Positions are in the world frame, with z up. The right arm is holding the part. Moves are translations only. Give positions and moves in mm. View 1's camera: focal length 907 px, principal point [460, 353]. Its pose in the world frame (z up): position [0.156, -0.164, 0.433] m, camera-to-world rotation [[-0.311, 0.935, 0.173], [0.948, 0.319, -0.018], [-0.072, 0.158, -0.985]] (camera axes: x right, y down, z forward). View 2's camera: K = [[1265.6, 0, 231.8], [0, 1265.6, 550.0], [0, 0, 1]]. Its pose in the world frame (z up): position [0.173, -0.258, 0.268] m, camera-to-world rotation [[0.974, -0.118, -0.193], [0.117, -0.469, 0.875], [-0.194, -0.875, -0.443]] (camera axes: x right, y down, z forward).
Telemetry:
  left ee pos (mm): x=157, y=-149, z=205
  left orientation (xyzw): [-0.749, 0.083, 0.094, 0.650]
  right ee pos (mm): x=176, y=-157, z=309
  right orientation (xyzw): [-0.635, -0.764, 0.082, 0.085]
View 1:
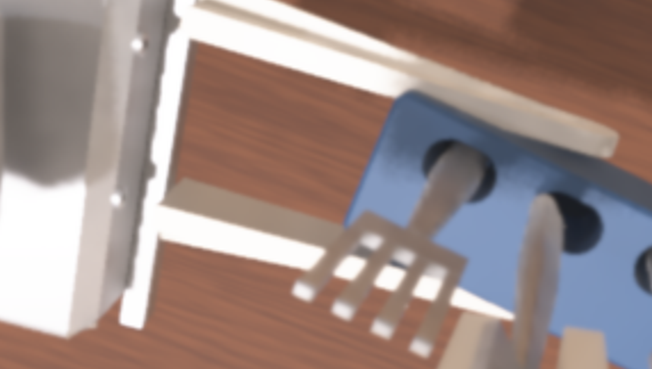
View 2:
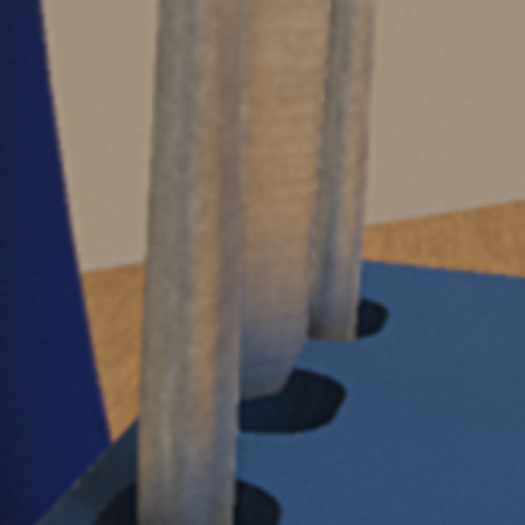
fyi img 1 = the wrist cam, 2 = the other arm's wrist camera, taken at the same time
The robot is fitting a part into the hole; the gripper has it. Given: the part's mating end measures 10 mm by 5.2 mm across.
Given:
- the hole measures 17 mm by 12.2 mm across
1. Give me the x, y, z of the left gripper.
x=157, y=-149, z=205
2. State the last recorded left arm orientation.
[-0.749, 0.083, 0.094, 0.650]
